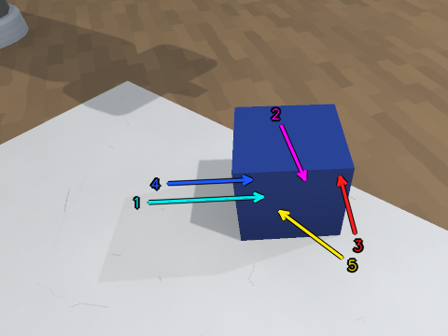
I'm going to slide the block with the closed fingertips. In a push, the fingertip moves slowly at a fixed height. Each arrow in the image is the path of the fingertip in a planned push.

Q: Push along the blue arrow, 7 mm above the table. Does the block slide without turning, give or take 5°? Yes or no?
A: No
